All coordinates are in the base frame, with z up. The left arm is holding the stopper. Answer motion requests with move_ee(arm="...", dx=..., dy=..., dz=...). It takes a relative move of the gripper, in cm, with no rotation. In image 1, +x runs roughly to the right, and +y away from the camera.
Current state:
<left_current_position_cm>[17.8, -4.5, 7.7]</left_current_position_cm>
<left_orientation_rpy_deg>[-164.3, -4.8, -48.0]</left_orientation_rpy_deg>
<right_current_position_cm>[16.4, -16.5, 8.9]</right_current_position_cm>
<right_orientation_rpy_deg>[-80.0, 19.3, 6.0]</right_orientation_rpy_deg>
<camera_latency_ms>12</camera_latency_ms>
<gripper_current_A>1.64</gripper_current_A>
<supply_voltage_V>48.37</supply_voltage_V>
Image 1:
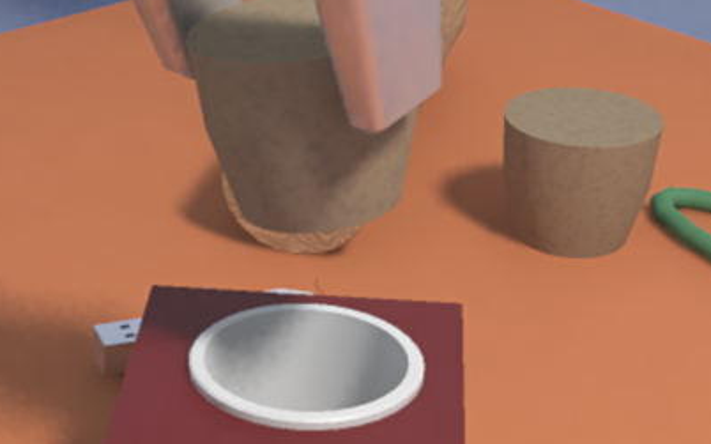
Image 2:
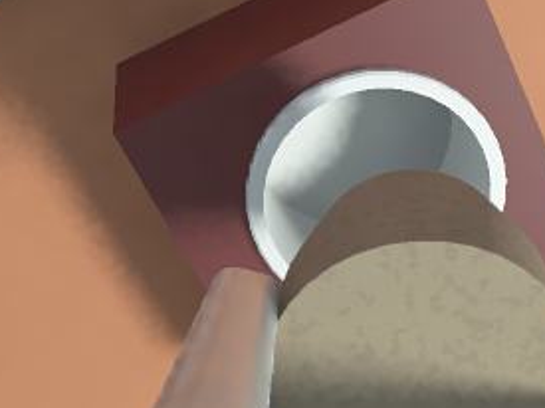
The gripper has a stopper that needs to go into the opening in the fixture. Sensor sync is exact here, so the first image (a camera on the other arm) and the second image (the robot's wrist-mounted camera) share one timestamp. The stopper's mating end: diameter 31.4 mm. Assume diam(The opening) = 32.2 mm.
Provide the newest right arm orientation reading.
[-80.0, 19.3, 6.0]
